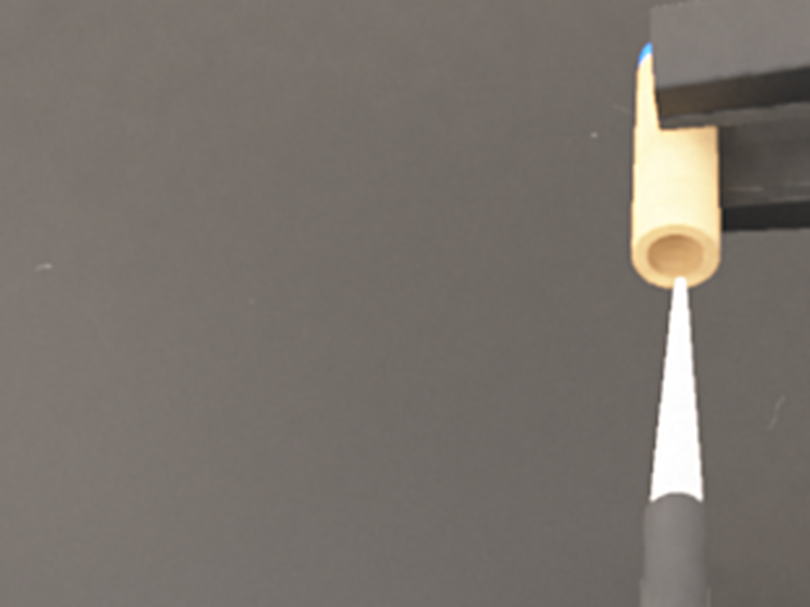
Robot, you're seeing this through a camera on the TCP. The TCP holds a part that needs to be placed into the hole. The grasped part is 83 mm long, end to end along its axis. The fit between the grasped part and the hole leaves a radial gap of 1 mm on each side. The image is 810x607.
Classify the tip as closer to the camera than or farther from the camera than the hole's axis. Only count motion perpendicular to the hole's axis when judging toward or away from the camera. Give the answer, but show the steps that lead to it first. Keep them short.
Tip at (680, 281), hole at (675, 256)
Gap along the axis ≈ 6.1 mm
Pushed straight in, it lands at (680, 246)
Its miss has a component of 9.6 px closer to the camera
Scale that way ≈ 6.23 px/mm
Offset = 9.6 / 6.23 = 1.5 mm
Answer: Closer
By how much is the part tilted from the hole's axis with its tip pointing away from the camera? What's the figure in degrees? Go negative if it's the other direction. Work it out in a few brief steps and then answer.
Tip at (680, 281)
30 mm back along its center line: (677, 471)
If it were straight, that would be at (680, 484)
The difference has a component of 12.4 px closer to the camera
At about 6.2 px/mm, that's 12.4 / 6.2 = 2.0 mm
Its rear end leans asin(2.0 / 30) = 4° that way, so its tip points farther from the camera
Answer: +4
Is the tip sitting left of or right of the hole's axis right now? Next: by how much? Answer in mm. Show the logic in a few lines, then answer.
Tip at (680, 281), hole at (675, 256)
Gap along the axis ≈ 6.1 mm
Pushed straight in, it lands at (680, 246)
Its miss has a component of 4.8 px right
Scale that way ≈ 8.41 px/mm
Offset = 4.8 / 8.41 = 0.6 mm
Answer: 0.6 mm right
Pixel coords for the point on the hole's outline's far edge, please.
(675, 277)
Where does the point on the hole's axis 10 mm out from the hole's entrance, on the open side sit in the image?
(675, 315)
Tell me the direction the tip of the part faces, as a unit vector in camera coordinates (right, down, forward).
[0.01, -0.68, 0.73]
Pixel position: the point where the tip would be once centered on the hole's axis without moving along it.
(675, 291)
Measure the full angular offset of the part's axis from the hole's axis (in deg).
4
